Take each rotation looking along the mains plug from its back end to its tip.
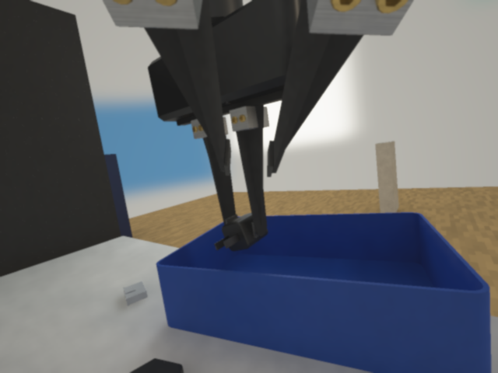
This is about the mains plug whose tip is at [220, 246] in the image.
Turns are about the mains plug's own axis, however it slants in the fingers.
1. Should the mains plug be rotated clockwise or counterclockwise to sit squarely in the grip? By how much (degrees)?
18° counterclockwise
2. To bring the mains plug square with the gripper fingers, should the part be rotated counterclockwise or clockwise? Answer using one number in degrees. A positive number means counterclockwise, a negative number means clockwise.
18
